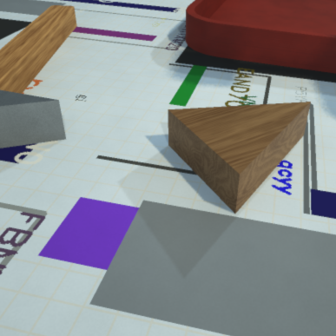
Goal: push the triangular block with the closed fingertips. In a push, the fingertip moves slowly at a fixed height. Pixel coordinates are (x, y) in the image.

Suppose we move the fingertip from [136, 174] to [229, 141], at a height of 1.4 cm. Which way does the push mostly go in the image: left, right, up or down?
right

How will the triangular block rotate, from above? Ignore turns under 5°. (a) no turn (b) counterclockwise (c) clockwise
a
